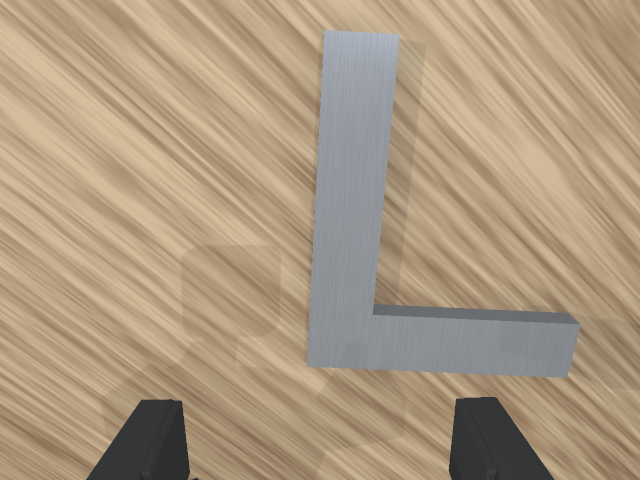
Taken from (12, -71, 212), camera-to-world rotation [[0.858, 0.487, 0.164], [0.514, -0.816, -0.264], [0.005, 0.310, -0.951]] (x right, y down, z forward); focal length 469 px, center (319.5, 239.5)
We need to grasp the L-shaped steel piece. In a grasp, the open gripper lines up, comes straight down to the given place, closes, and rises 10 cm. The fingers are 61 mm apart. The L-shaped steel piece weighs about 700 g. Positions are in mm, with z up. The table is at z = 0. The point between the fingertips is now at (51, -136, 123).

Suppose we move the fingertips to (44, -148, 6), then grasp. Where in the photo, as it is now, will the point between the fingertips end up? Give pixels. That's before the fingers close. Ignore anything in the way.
(292, 271)

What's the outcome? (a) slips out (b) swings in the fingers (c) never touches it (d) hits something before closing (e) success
d

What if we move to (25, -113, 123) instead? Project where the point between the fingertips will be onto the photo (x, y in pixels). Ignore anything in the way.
(268, 303)

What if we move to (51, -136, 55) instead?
(318, 305)
